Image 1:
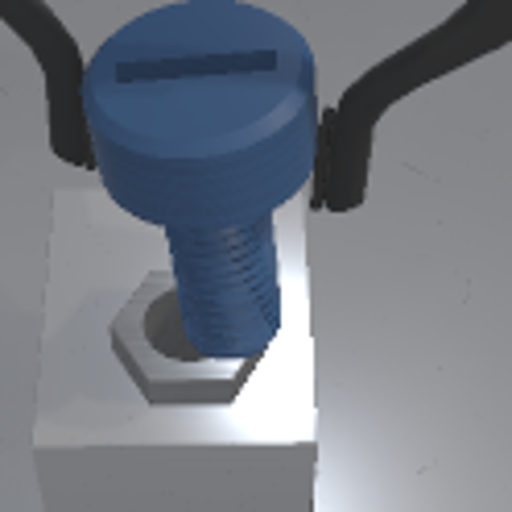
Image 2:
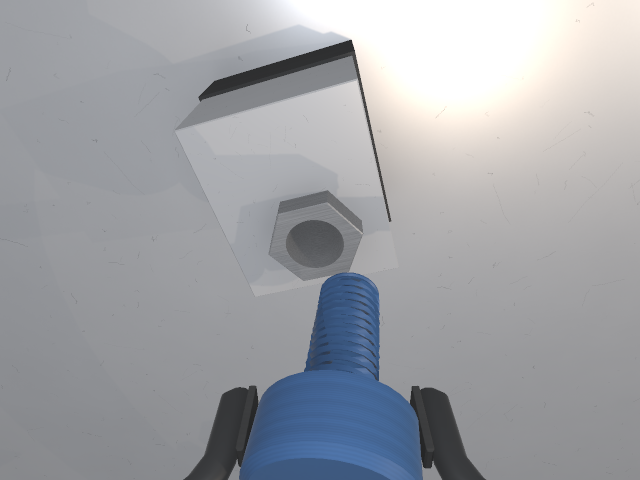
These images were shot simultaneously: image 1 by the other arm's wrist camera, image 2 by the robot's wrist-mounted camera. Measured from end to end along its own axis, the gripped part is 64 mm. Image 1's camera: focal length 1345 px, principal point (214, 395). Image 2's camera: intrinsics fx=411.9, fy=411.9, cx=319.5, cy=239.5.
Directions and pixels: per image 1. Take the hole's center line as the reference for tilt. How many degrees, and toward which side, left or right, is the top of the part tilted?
6 degrees, left

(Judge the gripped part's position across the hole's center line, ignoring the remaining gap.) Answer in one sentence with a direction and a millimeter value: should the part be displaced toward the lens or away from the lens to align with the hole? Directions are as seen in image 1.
It should be displaced 12.1 mm away from the lens.

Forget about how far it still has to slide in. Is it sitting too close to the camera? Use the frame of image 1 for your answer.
Yes

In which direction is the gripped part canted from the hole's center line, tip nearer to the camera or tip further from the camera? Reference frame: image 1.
nearer

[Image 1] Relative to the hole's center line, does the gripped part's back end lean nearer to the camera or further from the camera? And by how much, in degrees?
2° further

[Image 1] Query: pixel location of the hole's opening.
(190, 323)

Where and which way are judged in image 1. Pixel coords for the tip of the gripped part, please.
(233, 324)

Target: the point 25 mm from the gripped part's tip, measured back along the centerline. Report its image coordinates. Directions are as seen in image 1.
(220, 236)

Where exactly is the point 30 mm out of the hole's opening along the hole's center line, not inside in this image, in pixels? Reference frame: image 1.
(187, 226)

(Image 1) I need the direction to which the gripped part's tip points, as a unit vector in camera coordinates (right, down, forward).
[0.11, 0.60, 0.79]

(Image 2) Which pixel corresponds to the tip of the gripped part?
(349, 294)

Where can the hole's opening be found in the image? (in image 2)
(314, 244)

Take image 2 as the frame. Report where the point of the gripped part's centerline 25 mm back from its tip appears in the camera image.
(343, 353)

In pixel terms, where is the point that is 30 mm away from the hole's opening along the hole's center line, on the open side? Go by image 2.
(311, 304)

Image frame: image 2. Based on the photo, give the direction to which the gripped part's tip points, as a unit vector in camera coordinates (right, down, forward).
[0.13, -0.55, 0.82]

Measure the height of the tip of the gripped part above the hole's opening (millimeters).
15.0

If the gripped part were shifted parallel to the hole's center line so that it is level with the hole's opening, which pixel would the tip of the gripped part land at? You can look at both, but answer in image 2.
(348, 266)

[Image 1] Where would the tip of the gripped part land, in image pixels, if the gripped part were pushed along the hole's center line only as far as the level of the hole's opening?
(233, 369)
